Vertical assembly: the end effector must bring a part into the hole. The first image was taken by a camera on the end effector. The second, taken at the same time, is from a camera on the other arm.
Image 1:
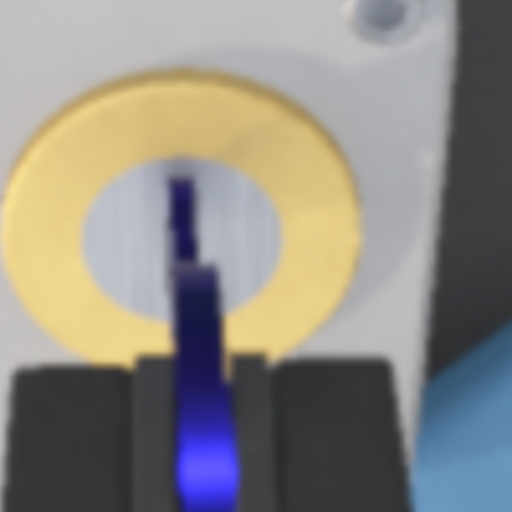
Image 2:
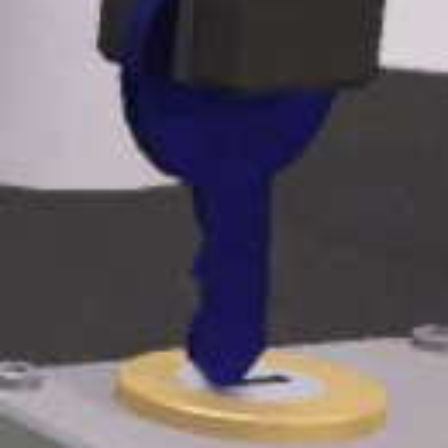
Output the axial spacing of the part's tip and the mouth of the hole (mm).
0.3 mm

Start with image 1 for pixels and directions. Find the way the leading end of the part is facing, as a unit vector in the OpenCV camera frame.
[-0.05, -0.57, 0.82]

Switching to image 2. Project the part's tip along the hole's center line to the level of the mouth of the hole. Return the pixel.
[223, 385]

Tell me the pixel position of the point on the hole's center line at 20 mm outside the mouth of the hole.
[272, 191]

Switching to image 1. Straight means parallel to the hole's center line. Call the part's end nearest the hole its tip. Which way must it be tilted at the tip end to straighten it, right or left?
right

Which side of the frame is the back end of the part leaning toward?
Right

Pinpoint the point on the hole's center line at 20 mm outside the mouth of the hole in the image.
[185, 411]

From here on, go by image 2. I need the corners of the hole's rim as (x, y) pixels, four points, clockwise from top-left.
[206, 382], [281, 375], [295, 381], [219, 388]

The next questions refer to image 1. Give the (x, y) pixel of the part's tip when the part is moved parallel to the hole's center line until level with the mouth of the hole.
[180, 202]

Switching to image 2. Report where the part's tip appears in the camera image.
[223, 382]

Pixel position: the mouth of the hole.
[250, 382]

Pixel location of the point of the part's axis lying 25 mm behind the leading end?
[230, 142]

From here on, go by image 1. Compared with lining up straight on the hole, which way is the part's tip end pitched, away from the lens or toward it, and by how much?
Away from the lens, 4°

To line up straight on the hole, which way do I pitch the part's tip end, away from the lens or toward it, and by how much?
Toward the lens, 4°

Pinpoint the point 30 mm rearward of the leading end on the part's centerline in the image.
[200, 443]

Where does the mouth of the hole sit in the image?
[181, 242]

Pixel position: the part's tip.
[180, 204]

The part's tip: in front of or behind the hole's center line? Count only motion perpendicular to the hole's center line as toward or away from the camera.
In front

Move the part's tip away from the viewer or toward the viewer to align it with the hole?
Away
